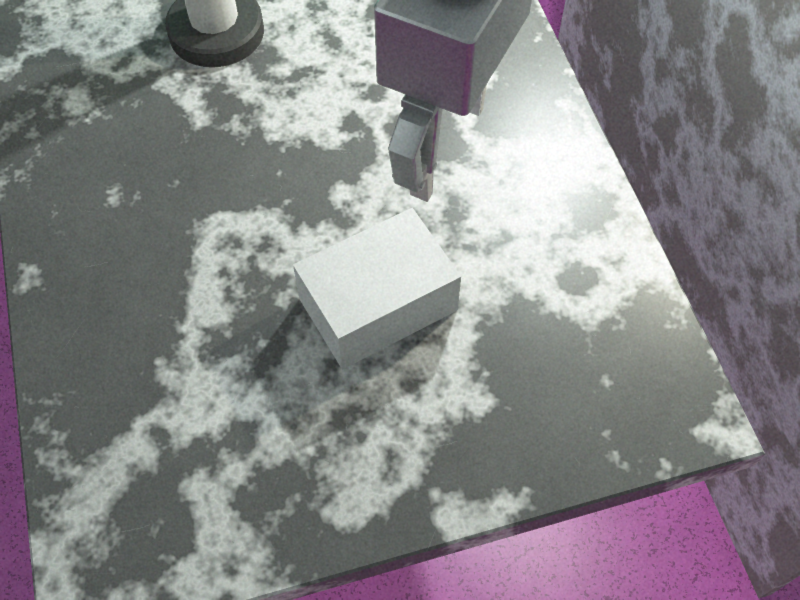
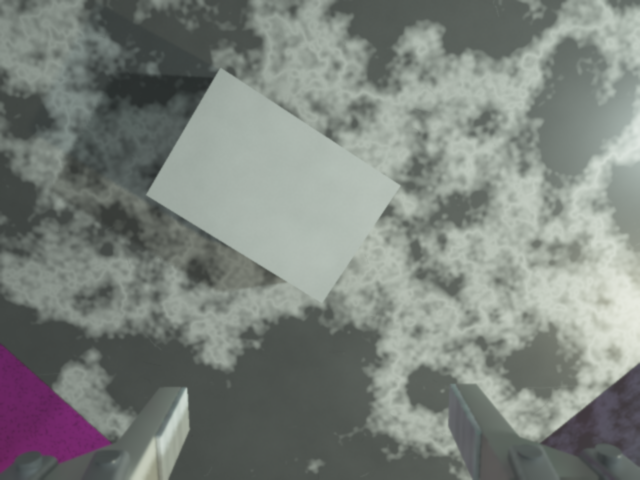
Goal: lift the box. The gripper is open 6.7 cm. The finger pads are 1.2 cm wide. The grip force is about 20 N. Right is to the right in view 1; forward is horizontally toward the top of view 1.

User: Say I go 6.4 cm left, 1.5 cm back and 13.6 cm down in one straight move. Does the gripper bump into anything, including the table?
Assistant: No
